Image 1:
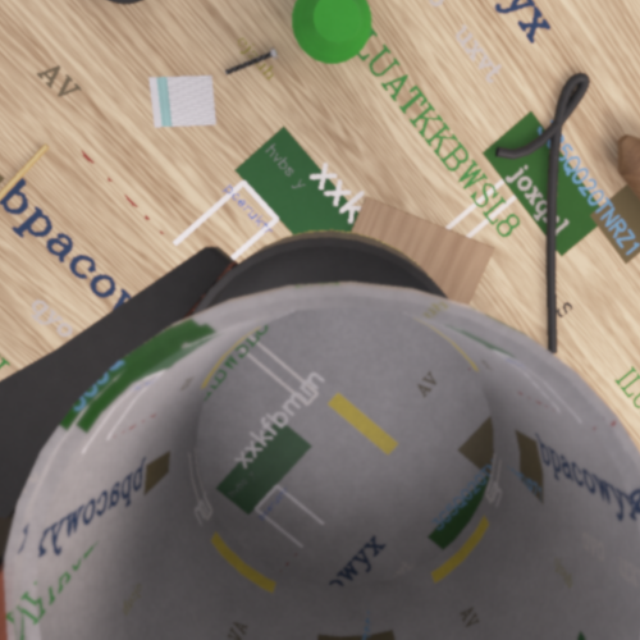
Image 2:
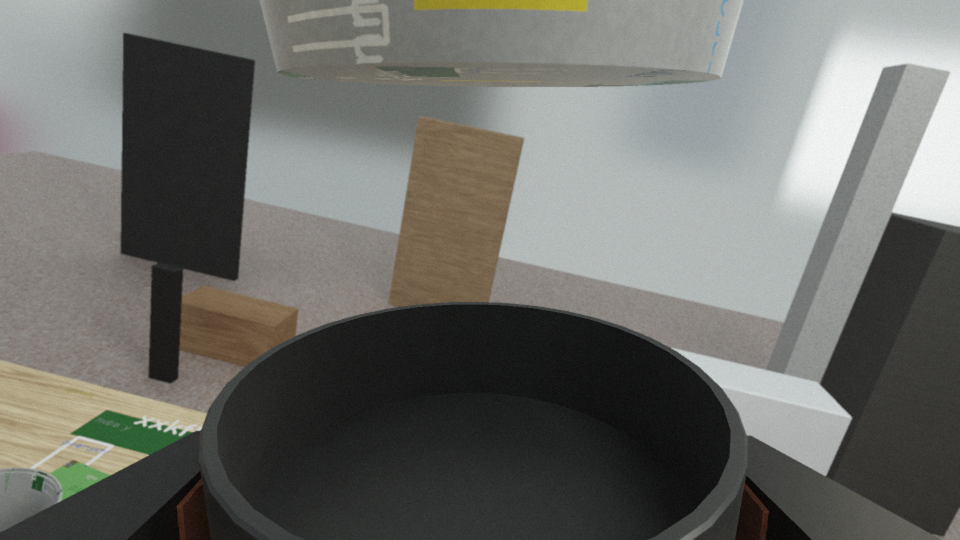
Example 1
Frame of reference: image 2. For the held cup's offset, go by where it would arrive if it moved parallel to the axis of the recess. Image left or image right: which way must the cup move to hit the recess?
Image left
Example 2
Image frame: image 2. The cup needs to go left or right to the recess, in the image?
Left
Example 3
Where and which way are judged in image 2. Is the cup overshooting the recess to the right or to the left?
right
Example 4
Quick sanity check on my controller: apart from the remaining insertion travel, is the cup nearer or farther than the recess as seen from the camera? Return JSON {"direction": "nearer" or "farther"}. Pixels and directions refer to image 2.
{"direction": "farther"}
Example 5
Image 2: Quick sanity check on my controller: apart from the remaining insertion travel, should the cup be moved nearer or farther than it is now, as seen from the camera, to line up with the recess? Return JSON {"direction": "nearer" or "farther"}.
{"direction": "nearer"}
